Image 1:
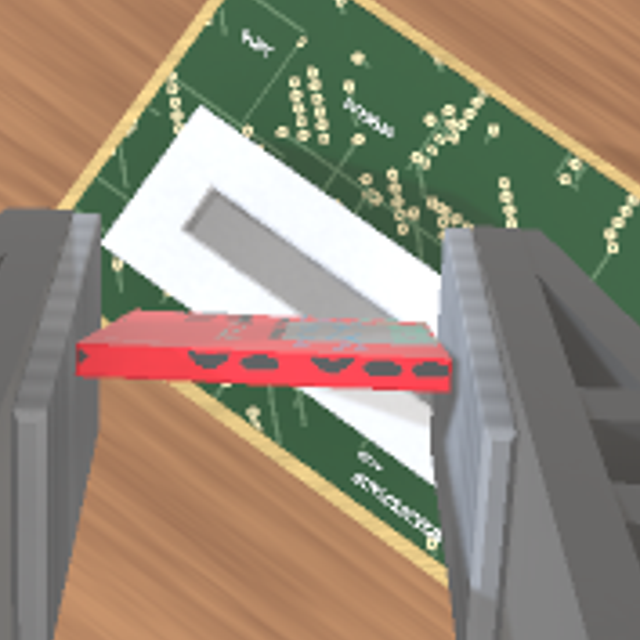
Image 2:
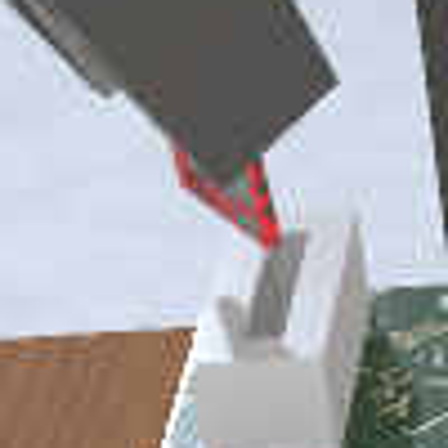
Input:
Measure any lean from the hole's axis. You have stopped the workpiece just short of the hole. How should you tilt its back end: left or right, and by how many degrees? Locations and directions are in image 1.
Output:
Right, 2.6°
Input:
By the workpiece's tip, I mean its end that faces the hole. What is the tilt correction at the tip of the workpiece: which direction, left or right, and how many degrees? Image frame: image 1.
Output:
Left, 2.6°
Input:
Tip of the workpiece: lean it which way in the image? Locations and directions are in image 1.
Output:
Left
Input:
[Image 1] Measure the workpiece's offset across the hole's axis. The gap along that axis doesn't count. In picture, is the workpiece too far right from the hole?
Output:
No
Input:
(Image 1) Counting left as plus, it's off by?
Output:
3.7 mm
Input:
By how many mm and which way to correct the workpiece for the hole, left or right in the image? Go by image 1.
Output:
3.7 mm right
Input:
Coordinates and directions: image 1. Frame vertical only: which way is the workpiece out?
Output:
Toward the bottom
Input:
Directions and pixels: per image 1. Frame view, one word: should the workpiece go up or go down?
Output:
up
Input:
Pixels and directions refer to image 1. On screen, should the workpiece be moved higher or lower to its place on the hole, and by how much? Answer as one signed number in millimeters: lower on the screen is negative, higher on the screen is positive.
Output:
+2.7 mm
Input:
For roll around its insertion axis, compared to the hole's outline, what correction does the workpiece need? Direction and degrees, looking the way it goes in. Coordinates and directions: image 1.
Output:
Clockwise 32.9°
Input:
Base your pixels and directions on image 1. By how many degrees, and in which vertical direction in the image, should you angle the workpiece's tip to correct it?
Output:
3.7° down
